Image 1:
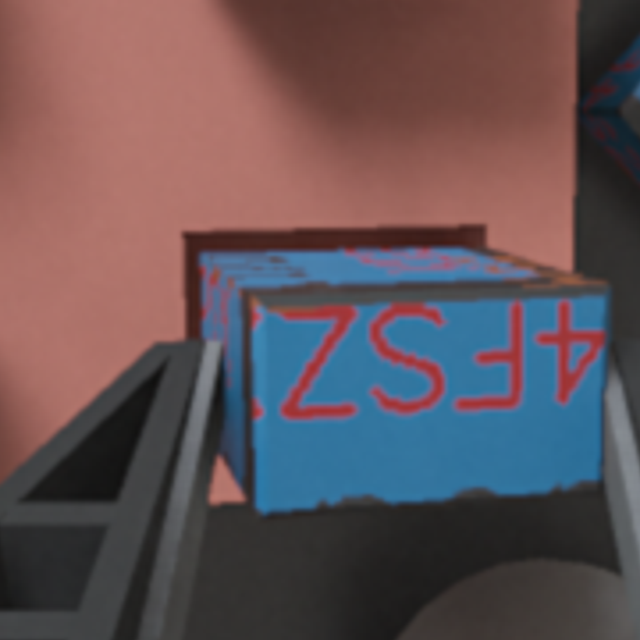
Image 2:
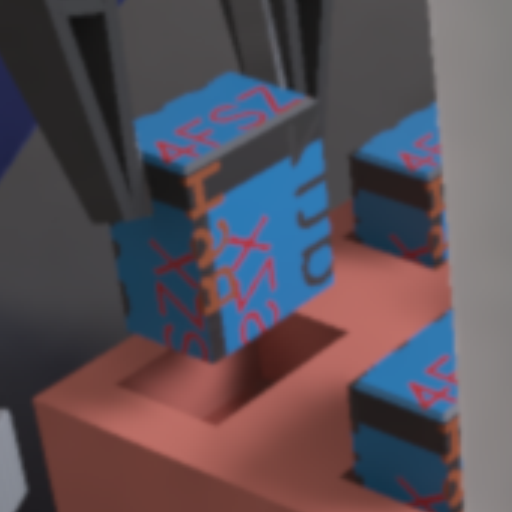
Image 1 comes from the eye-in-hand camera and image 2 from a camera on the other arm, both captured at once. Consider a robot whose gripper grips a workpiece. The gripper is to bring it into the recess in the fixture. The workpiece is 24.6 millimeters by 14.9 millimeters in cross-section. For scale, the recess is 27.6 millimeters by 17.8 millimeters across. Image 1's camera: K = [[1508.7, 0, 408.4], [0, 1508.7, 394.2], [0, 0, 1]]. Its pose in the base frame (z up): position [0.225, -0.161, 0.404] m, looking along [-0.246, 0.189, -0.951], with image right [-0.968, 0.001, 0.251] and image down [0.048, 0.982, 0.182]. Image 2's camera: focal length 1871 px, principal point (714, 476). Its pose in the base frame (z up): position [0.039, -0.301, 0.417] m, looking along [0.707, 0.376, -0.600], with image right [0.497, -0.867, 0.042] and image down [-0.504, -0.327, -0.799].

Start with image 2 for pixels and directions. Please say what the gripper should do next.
It's lined up and straight, so push it straight in.
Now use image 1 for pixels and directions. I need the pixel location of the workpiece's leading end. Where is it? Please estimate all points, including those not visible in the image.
(347, 337)
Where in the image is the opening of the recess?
(339, 327)
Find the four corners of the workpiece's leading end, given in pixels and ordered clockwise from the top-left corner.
(209, 262), (478, 255), (477, 408), (213, 422)
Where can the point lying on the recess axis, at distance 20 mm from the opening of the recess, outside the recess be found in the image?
(393, 363)
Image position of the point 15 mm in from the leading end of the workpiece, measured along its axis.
(389, 367)
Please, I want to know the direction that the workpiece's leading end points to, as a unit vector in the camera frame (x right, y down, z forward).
[-0.25, -0.18, 0.95]
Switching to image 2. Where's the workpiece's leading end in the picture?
(234, 311)
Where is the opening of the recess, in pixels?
(235, 357)
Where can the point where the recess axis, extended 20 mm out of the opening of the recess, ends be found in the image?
(218, 230)
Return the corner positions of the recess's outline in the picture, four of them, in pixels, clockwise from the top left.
(114, 384), (252, 295), (349, 332), (216, 426)
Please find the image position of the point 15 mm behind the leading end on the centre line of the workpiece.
(221, 213)
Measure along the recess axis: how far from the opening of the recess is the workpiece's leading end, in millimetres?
7 mm
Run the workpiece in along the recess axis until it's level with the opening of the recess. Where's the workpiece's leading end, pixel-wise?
(239, 355)
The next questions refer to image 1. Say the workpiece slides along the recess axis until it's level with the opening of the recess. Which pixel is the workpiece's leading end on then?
(330, 326)
